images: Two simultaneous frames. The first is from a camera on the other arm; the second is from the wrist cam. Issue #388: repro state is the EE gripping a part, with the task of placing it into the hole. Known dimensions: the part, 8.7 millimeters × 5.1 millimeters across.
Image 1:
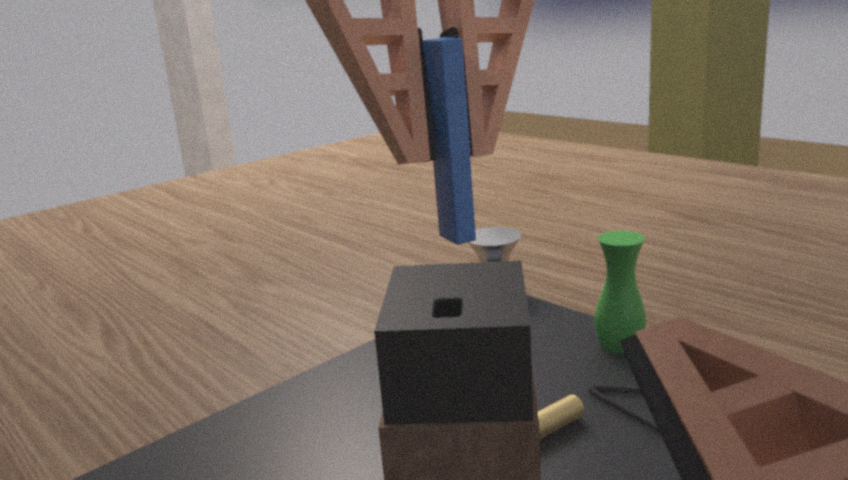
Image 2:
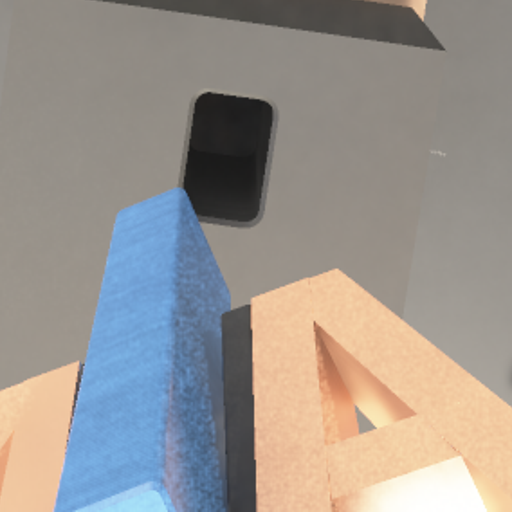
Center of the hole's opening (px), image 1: (447, 307)
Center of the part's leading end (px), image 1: (457, 238)
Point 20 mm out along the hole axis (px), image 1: (441, 223)
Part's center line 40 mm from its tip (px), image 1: (442, 55)
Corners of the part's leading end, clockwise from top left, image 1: (438, 236), (457, 231), (477, 240), (457, 245)
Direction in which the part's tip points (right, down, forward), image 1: [0.09, 0.95, 0.31]
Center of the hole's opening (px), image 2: (227, 158)
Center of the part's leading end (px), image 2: (173, 255)
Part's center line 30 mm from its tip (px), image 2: (157, 451)
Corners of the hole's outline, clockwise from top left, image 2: (196, 91), (275, 102), (257, 225), (178, 214)
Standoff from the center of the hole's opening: 0.015 m
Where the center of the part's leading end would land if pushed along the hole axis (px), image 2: (181, 196)
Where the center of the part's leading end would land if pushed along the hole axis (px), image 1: (461, 300)

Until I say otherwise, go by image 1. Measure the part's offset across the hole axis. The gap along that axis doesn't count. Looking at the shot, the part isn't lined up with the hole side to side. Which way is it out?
Right

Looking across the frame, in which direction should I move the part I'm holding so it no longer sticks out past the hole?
To the left.

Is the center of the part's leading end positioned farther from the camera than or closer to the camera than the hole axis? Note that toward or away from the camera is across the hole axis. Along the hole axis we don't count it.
Farther

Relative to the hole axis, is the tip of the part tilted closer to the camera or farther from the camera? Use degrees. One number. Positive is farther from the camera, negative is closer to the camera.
-1

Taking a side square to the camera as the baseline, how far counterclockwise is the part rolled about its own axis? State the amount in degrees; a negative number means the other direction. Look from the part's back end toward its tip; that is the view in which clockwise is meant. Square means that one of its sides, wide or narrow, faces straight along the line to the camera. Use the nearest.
28

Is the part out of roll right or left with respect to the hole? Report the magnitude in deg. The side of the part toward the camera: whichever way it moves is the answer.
Right, 31 degrees

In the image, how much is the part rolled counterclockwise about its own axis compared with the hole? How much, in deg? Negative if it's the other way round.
31
